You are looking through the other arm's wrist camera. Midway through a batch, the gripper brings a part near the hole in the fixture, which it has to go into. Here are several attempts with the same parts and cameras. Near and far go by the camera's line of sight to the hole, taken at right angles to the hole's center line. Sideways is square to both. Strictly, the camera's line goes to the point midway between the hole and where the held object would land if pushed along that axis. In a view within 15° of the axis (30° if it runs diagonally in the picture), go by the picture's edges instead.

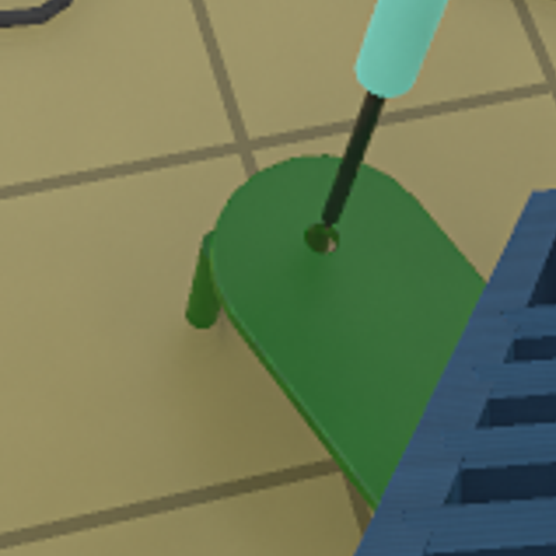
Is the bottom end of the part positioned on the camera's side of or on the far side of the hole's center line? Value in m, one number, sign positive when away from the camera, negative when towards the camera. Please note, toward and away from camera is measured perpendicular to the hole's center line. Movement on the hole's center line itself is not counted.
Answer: 0.0000
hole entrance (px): (322, 237)
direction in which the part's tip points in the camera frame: [-0.05, 0.47, 0.88]

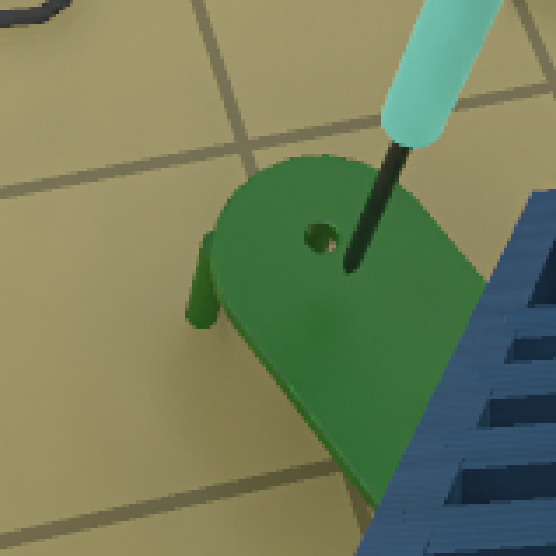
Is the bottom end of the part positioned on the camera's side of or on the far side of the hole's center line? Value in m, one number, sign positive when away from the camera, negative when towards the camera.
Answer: -0.0064
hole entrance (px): (322, 237)
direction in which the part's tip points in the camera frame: [-0.05, 0.47, 0.88]
